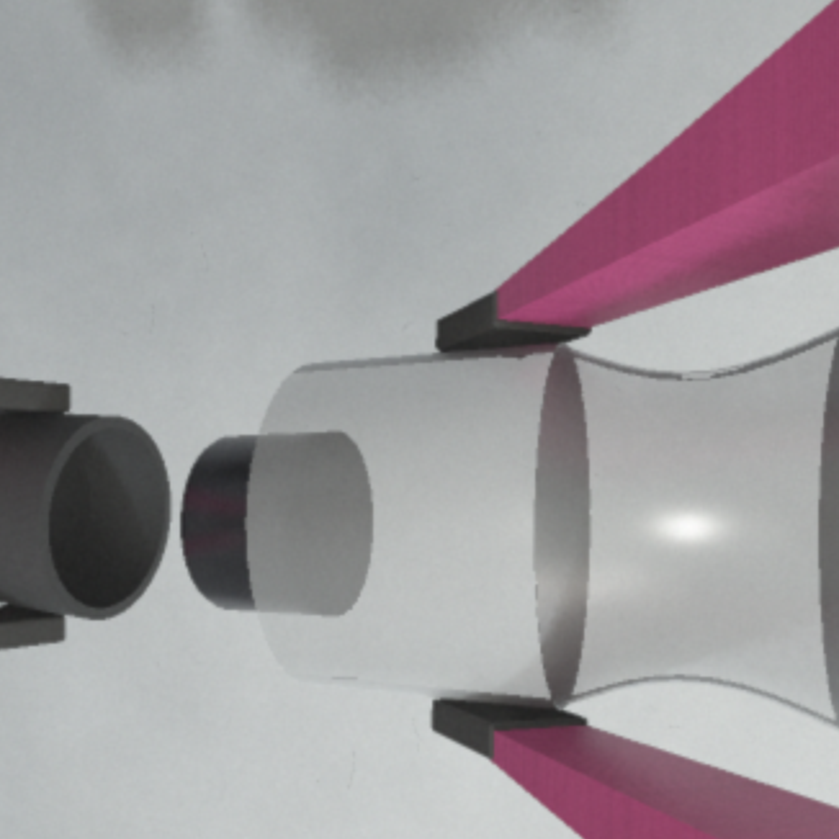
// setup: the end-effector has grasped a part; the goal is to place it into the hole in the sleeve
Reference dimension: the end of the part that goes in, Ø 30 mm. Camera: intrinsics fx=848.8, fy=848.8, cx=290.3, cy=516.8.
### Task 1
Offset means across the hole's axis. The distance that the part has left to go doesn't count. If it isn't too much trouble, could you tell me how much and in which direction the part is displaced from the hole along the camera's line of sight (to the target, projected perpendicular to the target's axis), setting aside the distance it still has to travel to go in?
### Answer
5.2 mm away from the camera
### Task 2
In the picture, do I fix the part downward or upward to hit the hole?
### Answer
Fix it downward in the picture.
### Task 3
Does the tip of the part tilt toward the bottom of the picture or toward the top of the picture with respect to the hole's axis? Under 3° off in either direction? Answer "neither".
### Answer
Down
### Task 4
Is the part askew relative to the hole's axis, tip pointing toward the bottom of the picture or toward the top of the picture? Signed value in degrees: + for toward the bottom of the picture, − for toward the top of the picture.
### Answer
+5.1
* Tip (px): (226, 522)
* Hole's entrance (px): (112, 518)
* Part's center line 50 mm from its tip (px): (517, 525)
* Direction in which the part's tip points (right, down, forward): [-0.90, 0.00, 0.44]
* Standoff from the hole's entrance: 20.5 mm
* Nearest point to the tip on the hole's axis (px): (209, 529)
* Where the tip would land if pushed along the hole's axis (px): (130, 512)
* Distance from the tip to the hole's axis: 5.4 mm
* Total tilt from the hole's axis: 5.1°
